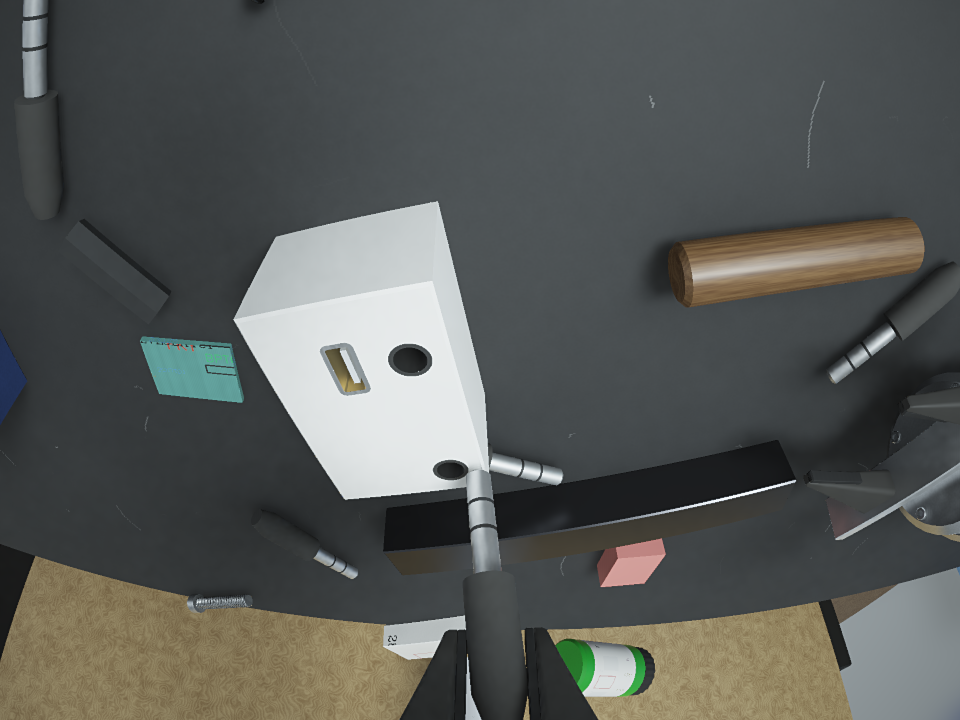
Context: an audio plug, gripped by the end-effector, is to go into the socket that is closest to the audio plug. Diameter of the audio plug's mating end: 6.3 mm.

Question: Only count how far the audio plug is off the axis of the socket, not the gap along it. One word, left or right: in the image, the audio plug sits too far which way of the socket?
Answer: right
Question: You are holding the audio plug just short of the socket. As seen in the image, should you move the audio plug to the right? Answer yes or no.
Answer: No
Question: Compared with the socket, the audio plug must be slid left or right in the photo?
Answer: Left
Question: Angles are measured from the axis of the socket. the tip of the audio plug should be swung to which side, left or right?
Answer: right
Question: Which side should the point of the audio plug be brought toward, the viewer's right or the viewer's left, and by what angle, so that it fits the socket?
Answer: The viewer's right, 3°
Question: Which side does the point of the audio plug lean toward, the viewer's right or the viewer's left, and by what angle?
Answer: The viewer's left, 3°
